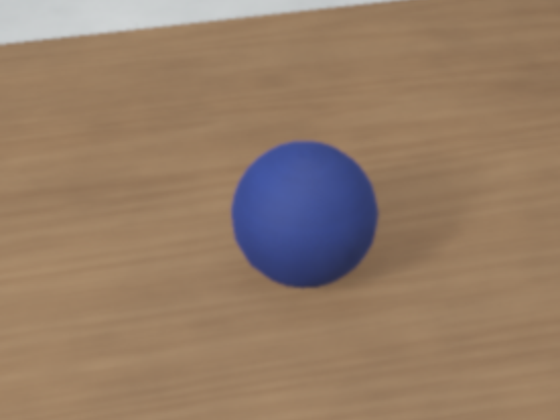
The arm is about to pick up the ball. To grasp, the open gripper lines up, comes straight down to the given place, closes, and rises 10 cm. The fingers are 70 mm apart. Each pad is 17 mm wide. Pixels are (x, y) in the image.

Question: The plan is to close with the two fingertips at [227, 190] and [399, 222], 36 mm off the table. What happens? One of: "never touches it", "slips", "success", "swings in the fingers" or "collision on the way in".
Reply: success
